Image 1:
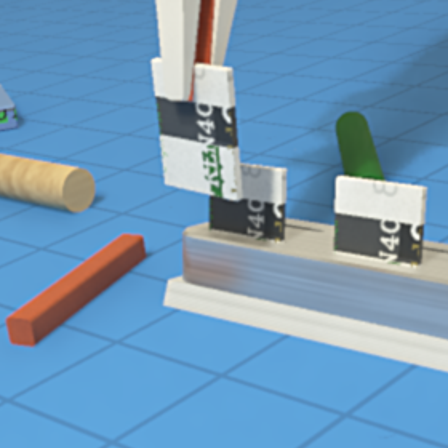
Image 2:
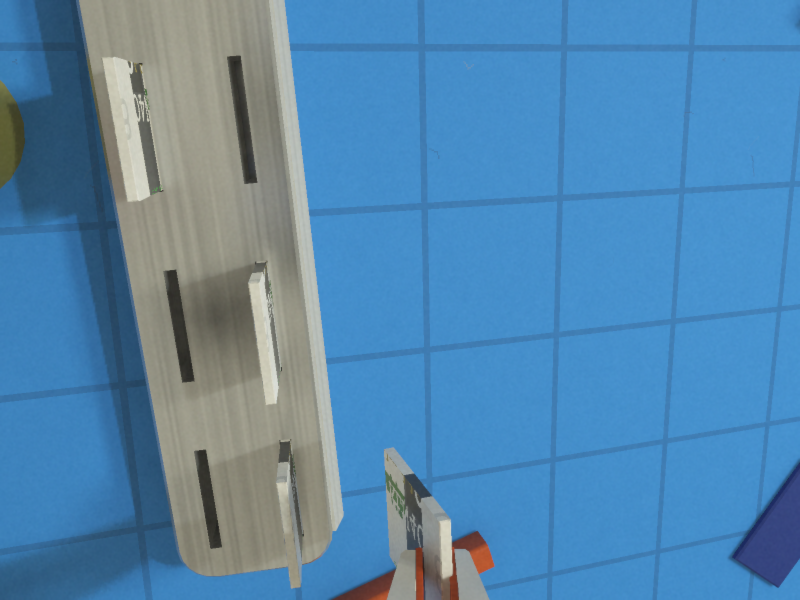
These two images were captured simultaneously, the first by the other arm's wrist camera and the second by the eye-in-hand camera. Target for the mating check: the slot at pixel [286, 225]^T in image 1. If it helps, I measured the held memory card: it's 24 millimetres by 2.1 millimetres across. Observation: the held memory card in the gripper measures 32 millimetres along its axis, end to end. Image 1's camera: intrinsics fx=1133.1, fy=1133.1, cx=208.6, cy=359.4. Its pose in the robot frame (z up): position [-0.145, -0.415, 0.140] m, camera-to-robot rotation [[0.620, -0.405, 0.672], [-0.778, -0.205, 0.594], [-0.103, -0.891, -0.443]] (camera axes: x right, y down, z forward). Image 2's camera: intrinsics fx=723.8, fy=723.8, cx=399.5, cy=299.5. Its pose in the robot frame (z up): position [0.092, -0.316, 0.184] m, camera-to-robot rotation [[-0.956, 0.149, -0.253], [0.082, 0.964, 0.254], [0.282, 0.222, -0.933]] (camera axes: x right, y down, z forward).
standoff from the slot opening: 15.3 mm
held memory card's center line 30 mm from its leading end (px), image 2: (443, 580)

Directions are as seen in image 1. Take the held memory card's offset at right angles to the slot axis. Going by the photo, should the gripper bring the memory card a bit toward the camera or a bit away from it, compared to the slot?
A bit away from the camera, 33.4 mm.

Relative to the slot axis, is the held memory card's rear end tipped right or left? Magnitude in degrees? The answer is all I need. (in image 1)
left, 5°

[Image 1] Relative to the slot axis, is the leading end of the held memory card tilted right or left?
right
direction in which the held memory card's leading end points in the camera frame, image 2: [-0.30, -0.18, 0.94]
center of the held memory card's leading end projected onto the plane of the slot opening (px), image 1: (202, 251)
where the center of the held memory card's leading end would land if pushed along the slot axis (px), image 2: (384, 467)
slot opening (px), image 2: (208, 500)

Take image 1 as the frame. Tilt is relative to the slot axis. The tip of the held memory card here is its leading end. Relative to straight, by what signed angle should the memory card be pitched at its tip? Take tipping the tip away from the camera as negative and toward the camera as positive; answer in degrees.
+11°

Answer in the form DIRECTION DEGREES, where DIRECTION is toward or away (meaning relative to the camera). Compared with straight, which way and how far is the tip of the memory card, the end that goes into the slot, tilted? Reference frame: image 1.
away 11
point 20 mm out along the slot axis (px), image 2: (193, 551)
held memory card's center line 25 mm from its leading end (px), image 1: (193, 93)
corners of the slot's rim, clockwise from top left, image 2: (193, 450), (206, 449), (222, 547), (210, 549)

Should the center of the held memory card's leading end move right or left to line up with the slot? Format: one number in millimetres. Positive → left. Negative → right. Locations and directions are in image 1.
-22.1
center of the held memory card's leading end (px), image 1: (203, 191)
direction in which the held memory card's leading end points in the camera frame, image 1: [0.09, 0.87, 0.48]
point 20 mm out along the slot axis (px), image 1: (288, 154)

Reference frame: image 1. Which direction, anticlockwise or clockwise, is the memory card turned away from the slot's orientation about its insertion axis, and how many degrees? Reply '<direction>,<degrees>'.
clockwise,3
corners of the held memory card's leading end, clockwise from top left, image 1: (165, 184), (170, 182), (242, 198), (237, 201)
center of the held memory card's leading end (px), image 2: (391, 502)

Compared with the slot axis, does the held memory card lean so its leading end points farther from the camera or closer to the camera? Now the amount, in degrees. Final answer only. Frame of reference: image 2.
farther, 4°

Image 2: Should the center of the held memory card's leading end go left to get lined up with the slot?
yes
